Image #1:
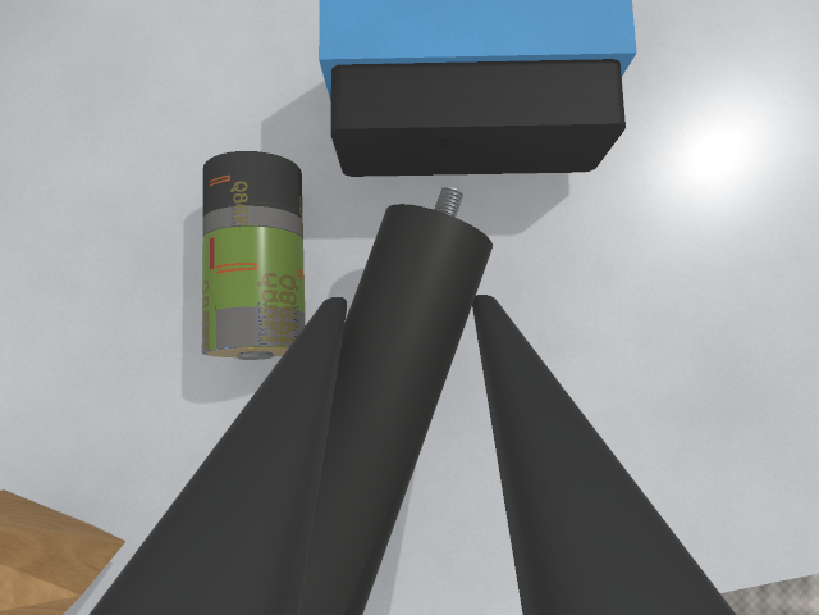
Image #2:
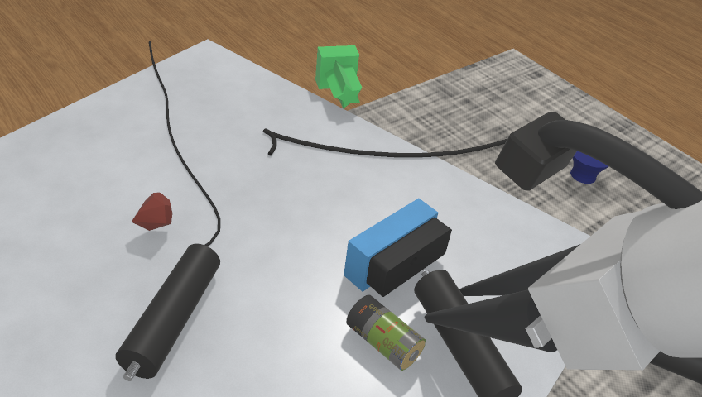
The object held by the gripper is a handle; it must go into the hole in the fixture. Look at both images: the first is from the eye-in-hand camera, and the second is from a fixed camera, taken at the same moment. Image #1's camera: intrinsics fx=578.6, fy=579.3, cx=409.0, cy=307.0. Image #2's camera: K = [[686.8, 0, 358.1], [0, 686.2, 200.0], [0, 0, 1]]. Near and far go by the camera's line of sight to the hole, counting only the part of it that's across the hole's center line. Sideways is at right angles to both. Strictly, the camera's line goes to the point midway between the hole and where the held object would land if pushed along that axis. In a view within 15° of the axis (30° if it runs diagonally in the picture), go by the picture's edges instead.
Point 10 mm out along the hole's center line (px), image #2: (423, 269)
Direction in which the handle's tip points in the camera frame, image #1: [0.34, -0.93, 0.15]
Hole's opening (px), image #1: (451, 143)
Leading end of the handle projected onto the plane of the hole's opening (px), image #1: (451, 147)
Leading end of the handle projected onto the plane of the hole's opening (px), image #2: (413, 263)
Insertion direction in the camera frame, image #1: [-0.01, -0.99, 0.17]
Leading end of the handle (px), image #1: (452, 191)

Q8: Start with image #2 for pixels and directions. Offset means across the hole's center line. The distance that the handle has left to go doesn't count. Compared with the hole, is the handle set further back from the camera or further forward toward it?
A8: Further back

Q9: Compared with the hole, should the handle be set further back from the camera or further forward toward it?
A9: Further forward
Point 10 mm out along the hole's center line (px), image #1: (452, 181)

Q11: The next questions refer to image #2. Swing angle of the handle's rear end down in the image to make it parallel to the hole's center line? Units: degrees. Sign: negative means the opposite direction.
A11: -16
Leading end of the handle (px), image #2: (425, 272)
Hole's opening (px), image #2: (413, 261)

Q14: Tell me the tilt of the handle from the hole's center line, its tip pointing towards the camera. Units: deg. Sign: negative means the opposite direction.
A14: -13
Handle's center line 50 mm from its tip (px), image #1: (384, 381)

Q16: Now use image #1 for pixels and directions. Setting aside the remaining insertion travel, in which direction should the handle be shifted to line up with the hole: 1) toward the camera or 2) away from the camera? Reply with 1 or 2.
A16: 1
